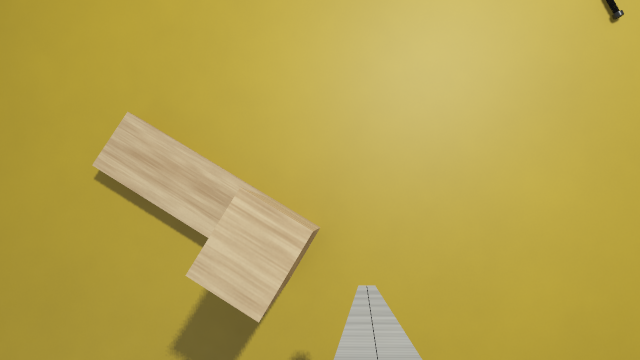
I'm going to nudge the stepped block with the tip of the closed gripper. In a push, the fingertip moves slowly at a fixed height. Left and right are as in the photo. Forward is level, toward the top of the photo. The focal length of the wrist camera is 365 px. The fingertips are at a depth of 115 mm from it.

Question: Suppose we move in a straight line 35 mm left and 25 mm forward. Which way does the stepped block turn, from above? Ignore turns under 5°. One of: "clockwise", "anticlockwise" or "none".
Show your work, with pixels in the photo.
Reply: The push goes from (365, 301) to (255, 220).
In the photo, it goes mostly left.
The center of mass is at (237, 222). Projected to the push's height, it's at (208, 222).
The push's line passes above the center of mass.
Pushing left, above the center of mass, turns it counterclockwise.
Answer: anticlockwise

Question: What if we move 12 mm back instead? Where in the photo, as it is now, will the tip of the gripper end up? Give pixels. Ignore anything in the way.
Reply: (366, 341)

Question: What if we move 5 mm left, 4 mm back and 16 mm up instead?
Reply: (351, 328)

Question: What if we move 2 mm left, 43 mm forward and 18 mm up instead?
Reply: (363, 156)

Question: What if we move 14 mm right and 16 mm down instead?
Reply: (401, 291)
